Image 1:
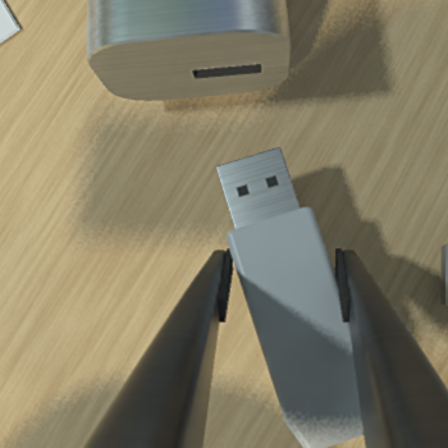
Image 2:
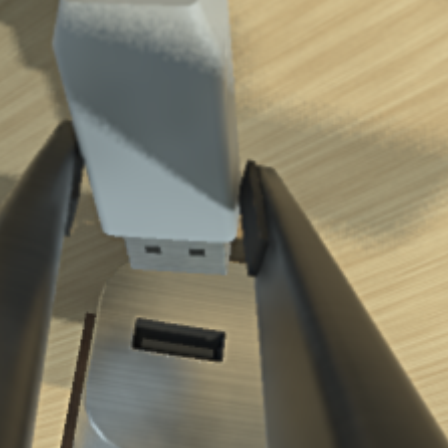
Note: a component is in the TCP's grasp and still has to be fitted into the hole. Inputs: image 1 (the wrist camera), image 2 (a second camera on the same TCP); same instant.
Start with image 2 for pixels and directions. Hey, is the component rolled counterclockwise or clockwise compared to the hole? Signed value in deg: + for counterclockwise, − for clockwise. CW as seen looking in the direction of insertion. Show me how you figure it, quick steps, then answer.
Across its leading end, its midline runs from (133, 254) to (229, 260)
Matched to the hole, that would run from (133, 254) to (229, 260)
So it's rolled about 0°
Answer: 0

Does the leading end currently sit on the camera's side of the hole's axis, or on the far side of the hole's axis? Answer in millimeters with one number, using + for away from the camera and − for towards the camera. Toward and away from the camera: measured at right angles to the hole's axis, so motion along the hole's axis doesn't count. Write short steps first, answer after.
Image 2: leading end at (181, 257), hole at (179, 340)
Image 1: leading end at (248, 159), hole at (227, 71)
Let g be the gap along the axis, d the offset away from image 2's camera, and s the offset to the right in image 2
s ≈ -2.9 mm
In image 2 it looks 10.1 mm out along the axis: 0.43 g + 0.9 d + 0.02 s = 10.1
In image 1 it looks 15.9 mm out along the axis: 0.94 g + 0.34 d - 0.03 s = 15.9
Solving: g = 15.4 mm, d = 3.9 mm
Answer: 3.9

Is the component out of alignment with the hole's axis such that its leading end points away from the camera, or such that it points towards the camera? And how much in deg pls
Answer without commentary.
Away, 4 degrees

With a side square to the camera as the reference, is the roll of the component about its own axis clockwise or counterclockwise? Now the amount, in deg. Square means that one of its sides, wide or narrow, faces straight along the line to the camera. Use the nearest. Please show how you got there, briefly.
Across its leading end, its midline runs from (133, 254) to (229, 260)
Square to the camera, that would run from (133, 265) to (228, 249)
So it's rolled about 15° clockwise
Answer: Clockwise, 15 degrees
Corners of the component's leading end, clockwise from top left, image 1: (215, 166), (280, 145), (280, 152), (217, 171)
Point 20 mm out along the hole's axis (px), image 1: (235, 181)
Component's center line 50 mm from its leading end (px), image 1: (337, 429)
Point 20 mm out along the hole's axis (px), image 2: (201, 272)
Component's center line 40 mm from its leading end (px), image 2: (147, 58)
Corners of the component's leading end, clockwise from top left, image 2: (136, 238), (230, 244), (227, 276), (130, 269)
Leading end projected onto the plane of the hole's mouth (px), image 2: (165, 310)
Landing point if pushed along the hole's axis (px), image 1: (241, 77)

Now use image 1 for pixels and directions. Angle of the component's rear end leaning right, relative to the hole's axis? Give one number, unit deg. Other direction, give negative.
12

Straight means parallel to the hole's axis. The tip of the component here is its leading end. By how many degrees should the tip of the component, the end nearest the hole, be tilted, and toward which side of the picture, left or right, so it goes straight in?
12° to the right

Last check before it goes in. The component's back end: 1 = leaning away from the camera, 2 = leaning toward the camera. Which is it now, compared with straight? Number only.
2

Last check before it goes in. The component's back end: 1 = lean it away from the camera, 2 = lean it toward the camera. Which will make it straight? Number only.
1
